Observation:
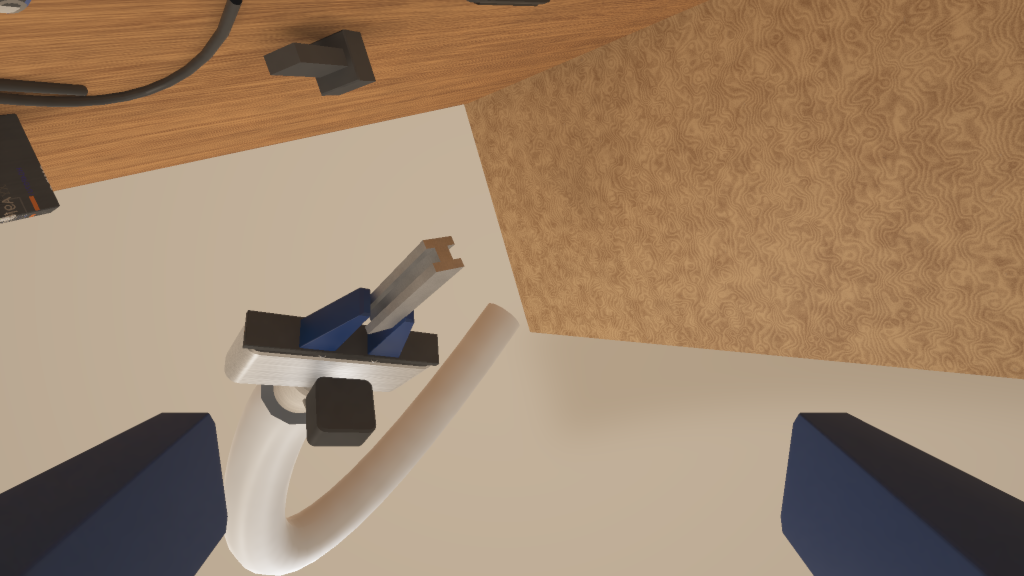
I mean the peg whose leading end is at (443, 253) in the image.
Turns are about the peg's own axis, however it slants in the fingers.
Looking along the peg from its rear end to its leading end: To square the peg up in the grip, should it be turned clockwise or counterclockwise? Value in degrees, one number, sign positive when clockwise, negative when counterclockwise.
-22
